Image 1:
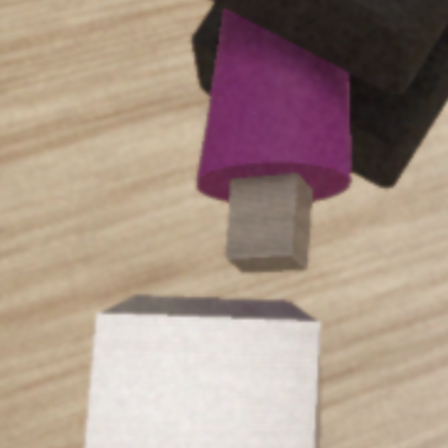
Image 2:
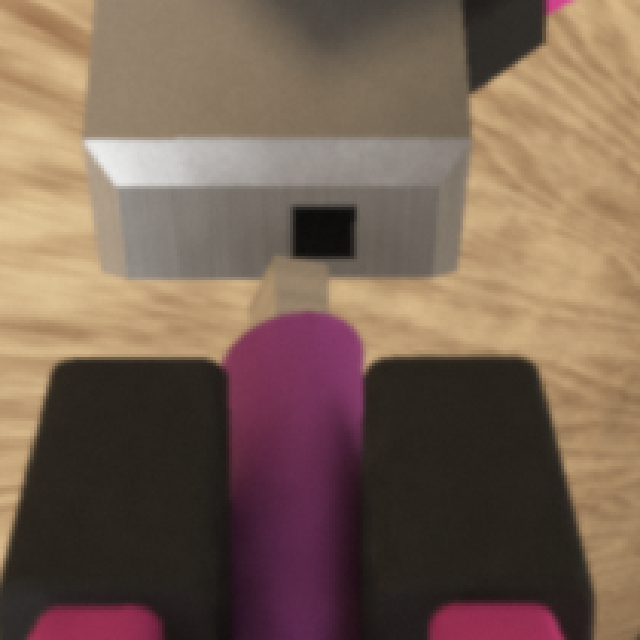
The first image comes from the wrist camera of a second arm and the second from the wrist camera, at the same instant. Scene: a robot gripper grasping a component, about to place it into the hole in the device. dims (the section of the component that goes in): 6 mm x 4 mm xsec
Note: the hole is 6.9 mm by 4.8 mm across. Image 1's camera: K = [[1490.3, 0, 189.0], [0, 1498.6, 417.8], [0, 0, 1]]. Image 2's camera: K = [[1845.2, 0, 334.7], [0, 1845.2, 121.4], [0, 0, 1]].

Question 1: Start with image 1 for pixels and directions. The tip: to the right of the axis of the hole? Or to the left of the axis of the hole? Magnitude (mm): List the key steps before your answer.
Tip at (266, 264), hole at (221, 331)
Gap along the axis ≈ 6.8 mm
Pushed straight in, it lands at (261, 342)
Its miss has a component of 40.7 px to the right
Scale that way ≈ 12.09 px/mm
Offset = 40.7 / 12.09 = 3.4 mm
Answer: right, 3.4 mm
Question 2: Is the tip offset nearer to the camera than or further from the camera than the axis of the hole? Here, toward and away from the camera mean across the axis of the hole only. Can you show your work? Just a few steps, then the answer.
Image 1: tip at (266, 264), hole at (221, 331)
Image 2: tip at (288, 283), hole at (323, 232)
Let g be the gap along the axis, d the offset away from image 1's camera, and s the offset to the right in image 1
s ≈ 3.4 mm
In image 1 it looks 5.8 mm out along the axis: 0.95 g - 0.3 d = 5.8
In image 2 it looks -2.6 mm across the axis (right is positive): -1.0 d - 0.05 s = -2.6
Solving: g = 6.9 mm, d = 2.4 mm
Answer: further
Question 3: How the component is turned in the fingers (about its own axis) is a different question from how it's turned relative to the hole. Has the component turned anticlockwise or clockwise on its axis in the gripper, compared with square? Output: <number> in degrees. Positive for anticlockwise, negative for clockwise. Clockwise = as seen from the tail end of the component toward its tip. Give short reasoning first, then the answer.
Across its tip, its midline runs from (233, 267) to (300, 262)
Square in the fingers, that would run from (230, 263) to (302, 266)
So it's rolled about 18° clockwise
Answer: -18
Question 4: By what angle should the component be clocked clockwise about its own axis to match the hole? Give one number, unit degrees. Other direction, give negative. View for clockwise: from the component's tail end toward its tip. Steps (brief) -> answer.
Across its tip, its midline runs from (233, 267) to (300, 262)
Matched to the hole, that would run from (230, 263) to (302, 266)
So it's rolled about 18° clockwise
Answer: -18
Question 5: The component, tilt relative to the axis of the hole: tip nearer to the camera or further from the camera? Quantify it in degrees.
further, 1°
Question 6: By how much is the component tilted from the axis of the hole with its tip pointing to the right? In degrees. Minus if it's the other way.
-1
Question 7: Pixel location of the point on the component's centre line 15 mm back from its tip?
(278, 100)
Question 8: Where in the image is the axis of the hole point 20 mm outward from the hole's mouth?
(236, 105)
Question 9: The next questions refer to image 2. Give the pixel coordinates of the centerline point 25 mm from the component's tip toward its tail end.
(295, 607)
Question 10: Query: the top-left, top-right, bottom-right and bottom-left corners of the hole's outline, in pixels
(291, 205), (356, 205), (354, 259), (291, 259)
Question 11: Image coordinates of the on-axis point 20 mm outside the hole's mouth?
(327, 468)
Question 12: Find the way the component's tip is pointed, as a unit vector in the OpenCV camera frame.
[-0.04, -0.76, 0.65]
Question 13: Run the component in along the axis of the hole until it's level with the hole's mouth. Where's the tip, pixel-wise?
(287, 207)
